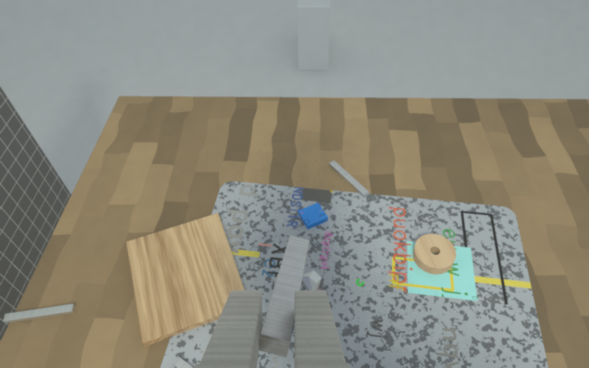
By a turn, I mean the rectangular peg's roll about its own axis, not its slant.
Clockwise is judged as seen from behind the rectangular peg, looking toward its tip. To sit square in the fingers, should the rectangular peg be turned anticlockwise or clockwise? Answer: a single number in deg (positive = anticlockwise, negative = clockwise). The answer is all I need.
12
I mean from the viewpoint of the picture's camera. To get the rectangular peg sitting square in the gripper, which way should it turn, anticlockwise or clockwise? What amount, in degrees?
12° anticlockwise
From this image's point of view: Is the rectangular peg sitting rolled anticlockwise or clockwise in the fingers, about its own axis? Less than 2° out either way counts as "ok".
Clockwise
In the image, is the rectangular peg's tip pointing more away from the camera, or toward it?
Away
